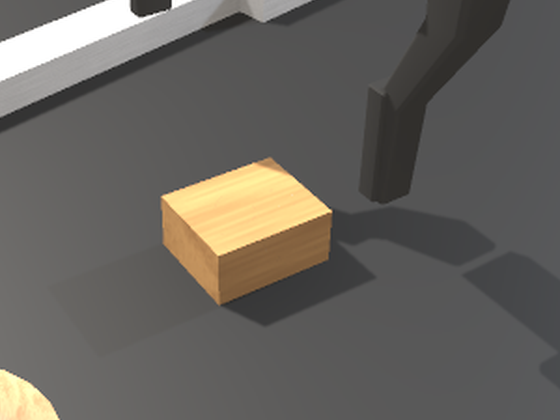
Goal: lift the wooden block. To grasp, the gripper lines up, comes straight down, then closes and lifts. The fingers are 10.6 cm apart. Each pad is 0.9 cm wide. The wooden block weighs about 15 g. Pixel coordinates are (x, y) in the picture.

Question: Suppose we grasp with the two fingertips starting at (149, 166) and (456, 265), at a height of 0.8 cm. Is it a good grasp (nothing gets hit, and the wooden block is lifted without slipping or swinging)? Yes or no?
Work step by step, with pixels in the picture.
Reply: Way in: clear.
The fingers overlap it by 1.0 cm from their tips.
They only catch its edge, so the first finger pushes it aside.
Answer: No
